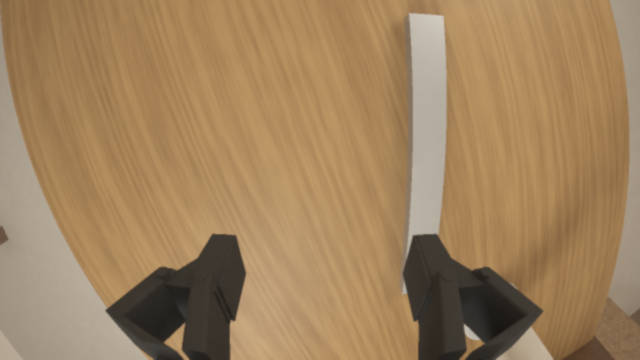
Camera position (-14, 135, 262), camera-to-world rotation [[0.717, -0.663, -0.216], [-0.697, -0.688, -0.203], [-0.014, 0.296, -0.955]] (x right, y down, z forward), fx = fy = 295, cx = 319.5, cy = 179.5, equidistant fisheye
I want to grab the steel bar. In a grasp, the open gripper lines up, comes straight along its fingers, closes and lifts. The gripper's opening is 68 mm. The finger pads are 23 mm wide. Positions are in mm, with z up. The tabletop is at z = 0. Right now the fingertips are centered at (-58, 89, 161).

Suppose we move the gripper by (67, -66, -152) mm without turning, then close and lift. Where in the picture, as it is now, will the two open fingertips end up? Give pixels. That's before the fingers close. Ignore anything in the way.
(391, 165) and (459, 166)

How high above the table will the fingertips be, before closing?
8 mm

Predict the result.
It's held firmly, and lifts cleanly.
